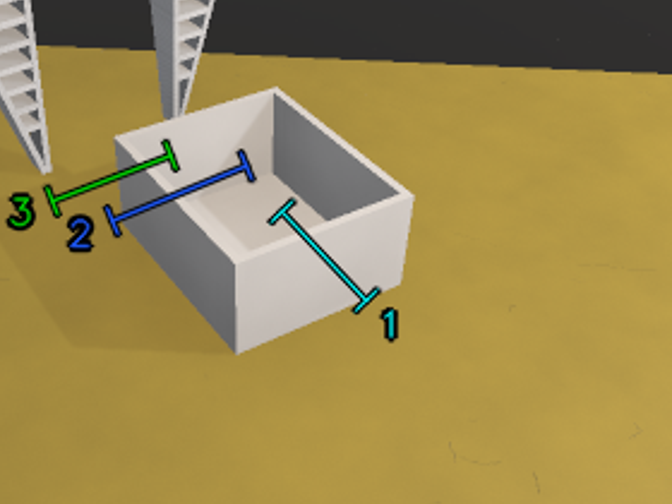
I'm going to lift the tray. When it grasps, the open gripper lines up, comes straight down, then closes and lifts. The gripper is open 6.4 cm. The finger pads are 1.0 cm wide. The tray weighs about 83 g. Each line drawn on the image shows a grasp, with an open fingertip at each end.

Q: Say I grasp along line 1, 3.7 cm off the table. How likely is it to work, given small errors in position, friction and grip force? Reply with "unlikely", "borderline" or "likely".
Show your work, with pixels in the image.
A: Open fingertips: (281, 211) and (366, 300)
Way in: clear.
The fingers overlap it by 1.1 cm from their tips.
Width at the pads: 0.4 cm
Once gripped, the pads press on it head-on.
Weight: about 83 g
Center of mass: (257, 220), 5.0 cm horizontally from the middle of where it's gripped
The pads can hold that.
Answer: likely
